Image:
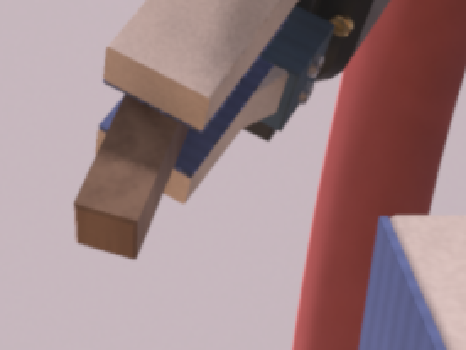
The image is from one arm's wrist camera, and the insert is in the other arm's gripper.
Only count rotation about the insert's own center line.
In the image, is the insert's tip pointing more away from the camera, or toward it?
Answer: toward
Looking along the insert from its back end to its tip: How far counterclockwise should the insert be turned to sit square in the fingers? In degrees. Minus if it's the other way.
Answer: 5
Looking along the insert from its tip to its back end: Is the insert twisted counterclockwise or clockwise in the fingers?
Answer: counterclockwise
